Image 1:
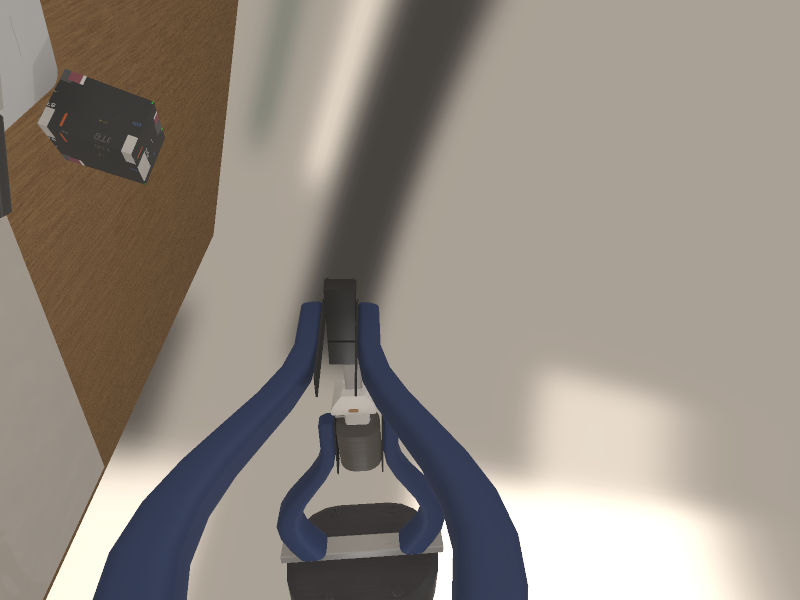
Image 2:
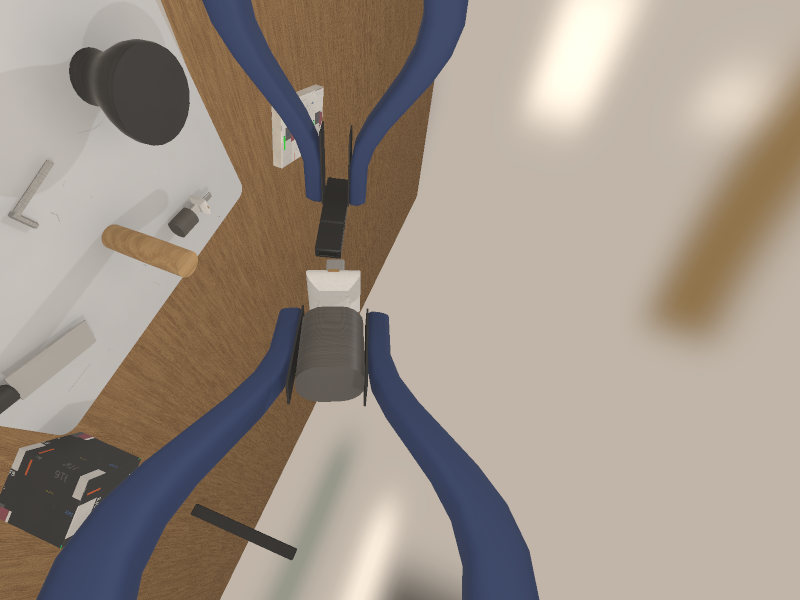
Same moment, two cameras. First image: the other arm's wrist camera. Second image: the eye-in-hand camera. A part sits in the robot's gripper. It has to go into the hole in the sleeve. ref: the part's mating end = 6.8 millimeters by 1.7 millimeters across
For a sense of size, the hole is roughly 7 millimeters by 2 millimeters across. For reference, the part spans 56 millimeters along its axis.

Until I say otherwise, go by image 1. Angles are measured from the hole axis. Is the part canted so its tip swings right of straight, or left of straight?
Left
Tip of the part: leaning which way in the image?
Left
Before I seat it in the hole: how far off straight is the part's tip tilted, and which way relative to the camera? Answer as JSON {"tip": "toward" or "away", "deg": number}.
{"tip": "away", "deg": 15}
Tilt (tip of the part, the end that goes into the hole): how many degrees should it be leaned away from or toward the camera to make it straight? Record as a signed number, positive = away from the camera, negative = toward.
-15°
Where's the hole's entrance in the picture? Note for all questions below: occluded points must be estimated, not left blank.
[342, 359]
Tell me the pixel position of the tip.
[351, 363]
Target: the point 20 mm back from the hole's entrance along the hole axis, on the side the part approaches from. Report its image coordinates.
[343, 387]
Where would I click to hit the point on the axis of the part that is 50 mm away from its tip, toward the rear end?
[360, 447]
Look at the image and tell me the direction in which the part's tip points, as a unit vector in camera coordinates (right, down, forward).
[-0.02, -0.84, -0.53]
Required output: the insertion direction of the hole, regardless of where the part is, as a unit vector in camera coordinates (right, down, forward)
[0.09, -0.68, -0.73]
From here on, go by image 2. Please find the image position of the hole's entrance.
[327, 254]
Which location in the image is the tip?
[335, 261]
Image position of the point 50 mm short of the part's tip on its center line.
[331, 368]
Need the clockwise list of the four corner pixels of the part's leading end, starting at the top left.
[326, 259], [344, 259], [344, 263], [326, 262]
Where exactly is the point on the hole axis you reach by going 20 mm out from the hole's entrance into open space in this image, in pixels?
[320, 298]
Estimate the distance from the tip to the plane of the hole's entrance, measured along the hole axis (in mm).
2.7 mm
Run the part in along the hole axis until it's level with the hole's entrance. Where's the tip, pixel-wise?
[336, 255]
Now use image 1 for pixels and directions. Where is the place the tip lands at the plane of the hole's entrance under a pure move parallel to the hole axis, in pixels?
[351, 359]
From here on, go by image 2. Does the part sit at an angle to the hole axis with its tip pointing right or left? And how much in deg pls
Left, 3 degrees
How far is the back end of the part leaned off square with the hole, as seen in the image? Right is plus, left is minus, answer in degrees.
3°
